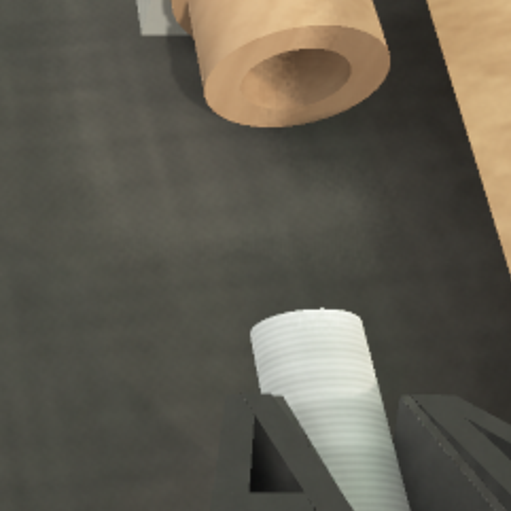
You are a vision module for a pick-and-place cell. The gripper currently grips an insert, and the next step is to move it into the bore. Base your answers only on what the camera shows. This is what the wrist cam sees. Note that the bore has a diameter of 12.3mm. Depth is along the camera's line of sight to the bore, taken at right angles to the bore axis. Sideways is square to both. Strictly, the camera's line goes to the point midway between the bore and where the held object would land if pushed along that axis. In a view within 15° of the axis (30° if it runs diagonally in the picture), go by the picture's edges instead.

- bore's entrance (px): (295, 80)

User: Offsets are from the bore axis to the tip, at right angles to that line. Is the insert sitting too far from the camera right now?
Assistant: No

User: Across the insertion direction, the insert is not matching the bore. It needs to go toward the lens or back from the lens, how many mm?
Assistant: Back from the lens, 3.4 mm.
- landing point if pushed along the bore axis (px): (249, 73)
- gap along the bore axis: 30.9 mm
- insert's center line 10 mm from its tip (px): (328, 433)
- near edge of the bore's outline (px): (289, 50)
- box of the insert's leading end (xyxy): [250, 309, 361, 347]
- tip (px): (305, 329)
